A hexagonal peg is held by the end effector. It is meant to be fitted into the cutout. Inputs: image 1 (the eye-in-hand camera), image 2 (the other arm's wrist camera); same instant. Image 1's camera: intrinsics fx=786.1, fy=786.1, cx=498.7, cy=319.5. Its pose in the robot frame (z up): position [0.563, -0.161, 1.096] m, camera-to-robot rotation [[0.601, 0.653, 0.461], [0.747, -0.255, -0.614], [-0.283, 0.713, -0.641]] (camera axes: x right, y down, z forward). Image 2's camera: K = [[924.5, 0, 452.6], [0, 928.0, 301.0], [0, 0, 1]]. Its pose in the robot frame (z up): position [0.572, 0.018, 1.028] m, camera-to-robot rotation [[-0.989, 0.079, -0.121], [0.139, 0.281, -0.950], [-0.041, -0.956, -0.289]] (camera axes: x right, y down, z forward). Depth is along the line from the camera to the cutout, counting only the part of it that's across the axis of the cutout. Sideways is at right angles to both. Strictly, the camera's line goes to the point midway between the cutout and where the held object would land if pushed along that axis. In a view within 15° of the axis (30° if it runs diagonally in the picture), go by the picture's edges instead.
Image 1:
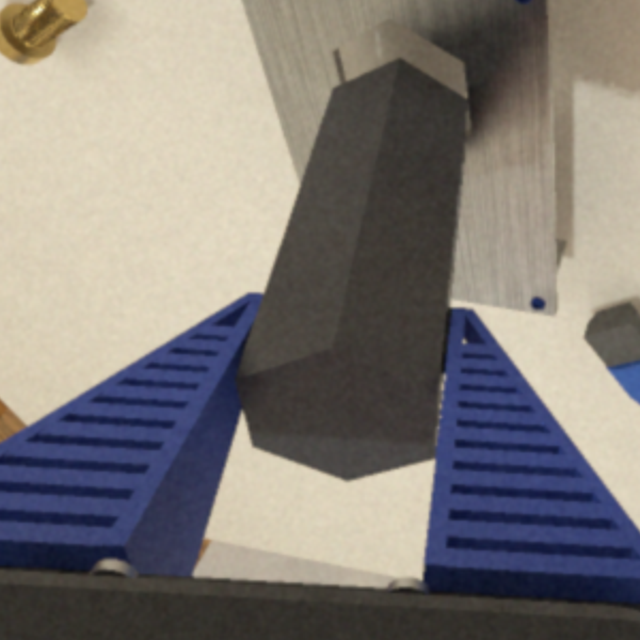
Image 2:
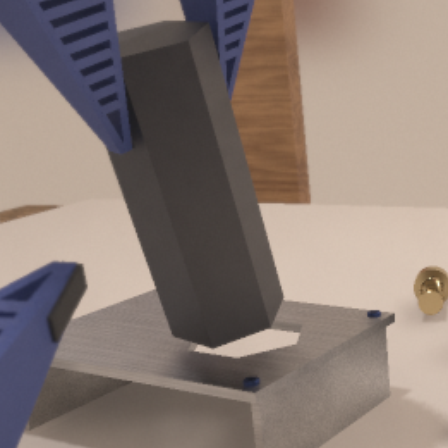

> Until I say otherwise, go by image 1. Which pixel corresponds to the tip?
(401,127)
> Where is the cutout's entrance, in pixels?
(403,93)
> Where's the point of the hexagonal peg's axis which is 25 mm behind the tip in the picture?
(389,183)
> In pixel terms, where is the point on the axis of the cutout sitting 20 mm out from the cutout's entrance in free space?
(374,135)
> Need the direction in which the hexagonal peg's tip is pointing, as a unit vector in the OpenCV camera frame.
[0.03, -0.72, 0.69]
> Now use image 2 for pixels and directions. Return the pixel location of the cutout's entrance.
(247,336)
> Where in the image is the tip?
(229,316)
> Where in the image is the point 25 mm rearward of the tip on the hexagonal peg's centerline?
(209,253)
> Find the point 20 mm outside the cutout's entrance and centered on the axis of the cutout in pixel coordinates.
(240,281)
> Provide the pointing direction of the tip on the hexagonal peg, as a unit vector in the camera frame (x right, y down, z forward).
[0.14, 0.85, 0.51]
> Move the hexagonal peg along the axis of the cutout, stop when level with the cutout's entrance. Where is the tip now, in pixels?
(231,336)
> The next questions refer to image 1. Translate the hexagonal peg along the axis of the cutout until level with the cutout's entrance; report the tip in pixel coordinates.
(410,112)
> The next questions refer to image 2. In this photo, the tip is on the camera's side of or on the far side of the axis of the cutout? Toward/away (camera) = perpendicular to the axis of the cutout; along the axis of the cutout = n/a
Far side
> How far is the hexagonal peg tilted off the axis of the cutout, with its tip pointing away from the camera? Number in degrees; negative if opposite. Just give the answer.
+12
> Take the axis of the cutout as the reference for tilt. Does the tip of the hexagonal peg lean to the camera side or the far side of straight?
It leans to the far side, by 12°.
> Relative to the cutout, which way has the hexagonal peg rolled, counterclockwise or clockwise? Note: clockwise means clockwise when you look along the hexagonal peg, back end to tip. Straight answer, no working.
Clockwise
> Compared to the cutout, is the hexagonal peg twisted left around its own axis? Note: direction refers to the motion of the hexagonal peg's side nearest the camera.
Yes
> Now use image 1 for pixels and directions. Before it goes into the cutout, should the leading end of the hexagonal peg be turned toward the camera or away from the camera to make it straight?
toward
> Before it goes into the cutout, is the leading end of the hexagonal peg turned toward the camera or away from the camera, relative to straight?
away
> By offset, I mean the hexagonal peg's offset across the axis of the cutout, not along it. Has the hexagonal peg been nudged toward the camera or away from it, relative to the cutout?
Away from it
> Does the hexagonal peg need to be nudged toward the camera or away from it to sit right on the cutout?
Toward it
